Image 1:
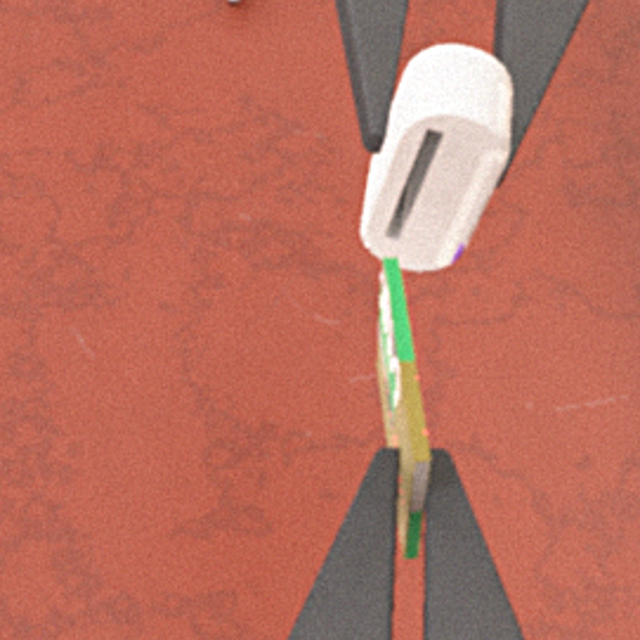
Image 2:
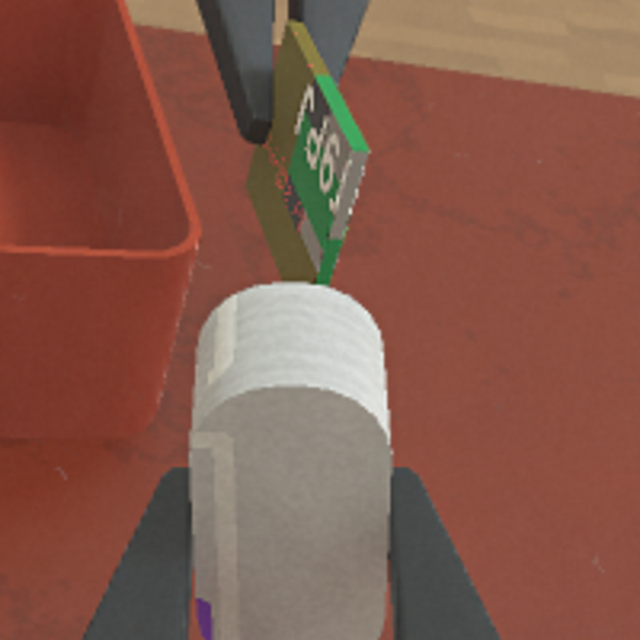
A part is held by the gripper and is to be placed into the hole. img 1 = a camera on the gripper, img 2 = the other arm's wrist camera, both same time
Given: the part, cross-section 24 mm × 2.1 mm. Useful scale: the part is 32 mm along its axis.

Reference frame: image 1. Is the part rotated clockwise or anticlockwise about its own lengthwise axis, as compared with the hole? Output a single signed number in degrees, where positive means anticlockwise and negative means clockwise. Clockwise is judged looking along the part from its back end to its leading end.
+14
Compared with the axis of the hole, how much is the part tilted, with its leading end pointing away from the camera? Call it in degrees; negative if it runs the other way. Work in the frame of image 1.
-2
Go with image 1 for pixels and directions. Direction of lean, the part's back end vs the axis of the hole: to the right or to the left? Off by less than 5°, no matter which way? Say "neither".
right
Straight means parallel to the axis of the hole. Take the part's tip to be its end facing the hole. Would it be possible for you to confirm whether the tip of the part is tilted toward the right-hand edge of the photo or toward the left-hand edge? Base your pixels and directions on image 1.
It is tilted toward the left-hand edge.
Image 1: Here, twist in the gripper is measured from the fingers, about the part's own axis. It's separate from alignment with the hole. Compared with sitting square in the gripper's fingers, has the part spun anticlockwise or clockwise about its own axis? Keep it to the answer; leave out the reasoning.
clockwise
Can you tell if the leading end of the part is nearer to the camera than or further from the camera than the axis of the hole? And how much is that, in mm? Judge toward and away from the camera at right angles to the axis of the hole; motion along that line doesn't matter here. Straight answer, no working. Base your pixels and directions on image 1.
nearer, 2.2 mm
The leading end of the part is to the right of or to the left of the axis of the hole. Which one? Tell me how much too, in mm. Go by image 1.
left, 1.2 mm
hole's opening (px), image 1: (412, 187)
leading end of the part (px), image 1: (386, 313)
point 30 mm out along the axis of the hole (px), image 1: (393, 330)
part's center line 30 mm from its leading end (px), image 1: (414, 499)
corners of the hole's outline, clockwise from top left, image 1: (427, 128), (444, 133), (399, 241), (383, 237)
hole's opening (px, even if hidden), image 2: (324, 420)
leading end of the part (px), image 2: (334, 242)
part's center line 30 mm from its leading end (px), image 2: (276, 113)
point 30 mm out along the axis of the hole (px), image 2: (319, 250)
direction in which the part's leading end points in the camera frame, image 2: [0.20, 0.55, -0.81]
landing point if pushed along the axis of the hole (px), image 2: (341, 405)
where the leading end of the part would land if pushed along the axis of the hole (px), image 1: (406, 176)
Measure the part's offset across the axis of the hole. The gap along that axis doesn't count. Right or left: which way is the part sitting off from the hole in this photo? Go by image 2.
right
